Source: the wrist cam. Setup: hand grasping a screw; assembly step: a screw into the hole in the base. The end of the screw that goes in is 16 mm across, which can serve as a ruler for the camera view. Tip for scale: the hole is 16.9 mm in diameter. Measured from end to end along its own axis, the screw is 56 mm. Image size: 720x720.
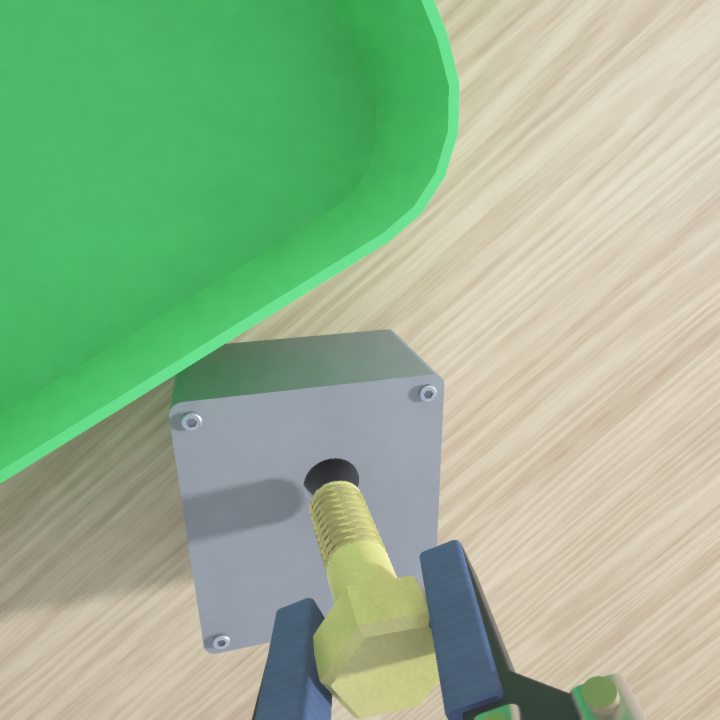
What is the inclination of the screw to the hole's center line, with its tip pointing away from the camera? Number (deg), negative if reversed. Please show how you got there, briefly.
Tip at (335, 502)
50 mm back along its center line: (385, 648)
If it were straight, that would be at (386, 644)
The difference has a component of 3.8 px away from the camera
At about 3.49 px/mm, that's 3.8 / 3.49 = 1.1 mm
Its back end leans asin(1.1 / 50) = 1° that way, so its tip points towards the camera
So: -1

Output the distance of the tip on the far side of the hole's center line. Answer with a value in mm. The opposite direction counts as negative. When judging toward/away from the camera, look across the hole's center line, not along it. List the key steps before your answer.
Tip at (335, 502), hole at (331, 483)
Gap along the axis ≈ 7.2 mm
Pushed straight in, it lands at (330, 488)
Its miss has a component of 5.0 px away from the camera
Scale that way ≈ 2.8 px/mm
Offset = 5.0 / 2.8 = 1.8 mm
So: +1.8

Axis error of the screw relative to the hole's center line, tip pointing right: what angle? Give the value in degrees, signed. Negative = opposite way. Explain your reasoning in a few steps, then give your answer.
Tip at (335, 502)
50 mm back along its center line: (385, 648)
If it were straight, that would be at (386, 644)
The difference has a component of 2.3 px left
At about 4.95 px/mm, that's 2.3 / 4.95 = 0.5 mm
Its back end leans asin(0.5 / 50) = 1° that way, so its tip points right
So: +1

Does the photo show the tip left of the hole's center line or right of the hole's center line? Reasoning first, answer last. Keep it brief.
Tip at (335, 502), hole at (331, 483)
Gap along the axis ≈ 7.2 mm
Pushed straight in, it lands at (330, 488)
Its miss has a component of 2.7 px left
Scale that way ≈ 3.38 px/mm
Offset = 2.7 / 3.38 = 0.8 mm
So: Left

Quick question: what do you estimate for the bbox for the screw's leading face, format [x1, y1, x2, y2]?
[311, 481, 360, 523]

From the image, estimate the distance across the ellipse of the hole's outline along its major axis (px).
57

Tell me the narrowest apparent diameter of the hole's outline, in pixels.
47

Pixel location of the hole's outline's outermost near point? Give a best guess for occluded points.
(323, 460)

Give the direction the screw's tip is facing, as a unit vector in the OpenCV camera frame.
[-0.24, -0.36, 0.90]

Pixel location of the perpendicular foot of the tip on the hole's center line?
(336, 496)
